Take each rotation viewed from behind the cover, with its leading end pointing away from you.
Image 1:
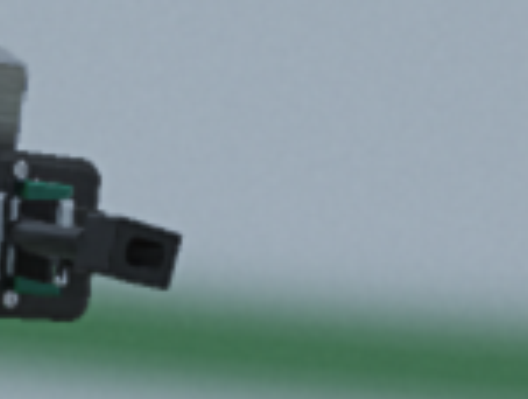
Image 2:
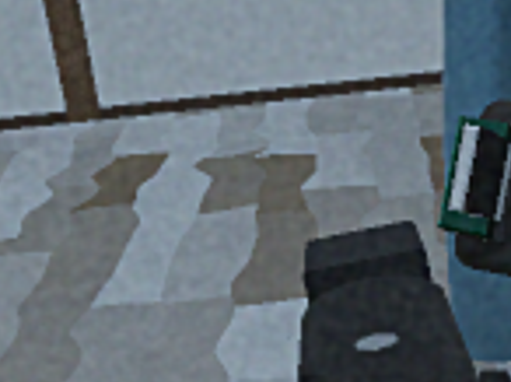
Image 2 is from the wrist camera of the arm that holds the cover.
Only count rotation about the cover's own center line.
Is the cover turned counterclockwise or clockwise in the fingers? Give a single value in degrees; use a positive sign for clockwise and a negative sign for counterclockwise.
-10
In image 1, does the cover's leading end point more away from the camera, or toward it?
toward
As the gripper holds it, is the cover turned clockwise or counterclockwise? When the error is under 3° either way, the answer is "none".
counterclockwise
